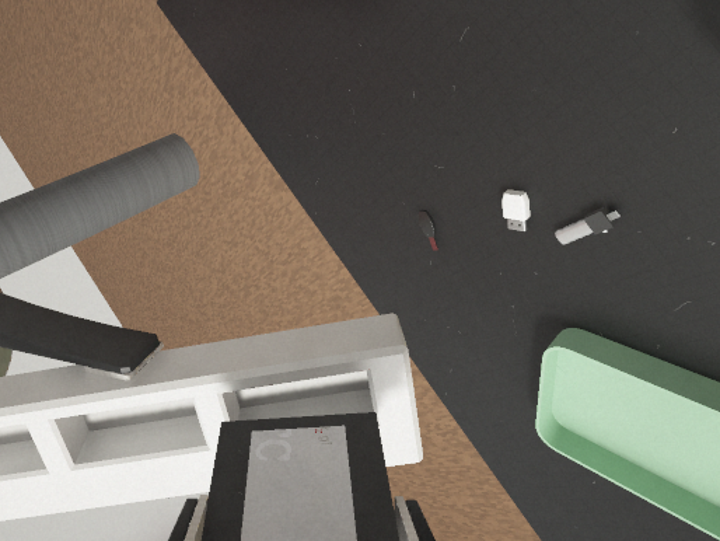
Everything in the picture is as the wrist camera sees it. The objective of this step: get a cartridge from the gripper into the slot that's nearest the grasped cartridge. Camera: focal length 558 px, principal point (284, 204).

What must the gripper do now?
Turn the cartridge 5.5° counterclockwise, as seen from its back end. Then guide it straight in.
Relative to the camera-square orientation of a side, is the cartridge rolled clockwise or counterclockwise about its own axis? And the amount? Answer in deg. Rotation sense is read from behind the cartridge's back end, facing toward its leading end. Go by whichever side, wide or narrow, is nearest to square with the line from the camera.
4.9° counterclockwise
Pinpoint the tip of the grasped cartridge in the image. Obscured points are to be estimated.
(301, 437)
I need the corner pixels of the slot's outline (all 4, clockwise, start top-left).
(221, 395), (367, 373), (376, 423), (235, 443)
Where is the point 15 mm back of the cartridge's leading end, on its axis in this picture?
(301, 489)
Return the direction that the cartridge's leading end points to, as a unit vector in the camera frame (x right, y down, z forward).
[0.02, -0.37, 0.93]
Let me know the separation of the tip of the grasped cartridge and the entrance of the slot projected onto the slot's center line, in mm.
9.8
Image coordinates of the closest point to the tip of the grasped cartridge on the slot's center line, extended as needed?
(300, 438)
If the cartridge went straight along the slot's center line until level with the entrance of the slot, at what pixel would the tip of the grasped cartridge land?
(300, 409)
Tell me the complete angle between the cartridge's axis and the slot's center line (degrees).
0.7
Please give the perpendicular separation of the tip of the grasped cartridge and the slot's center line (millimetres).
0.2
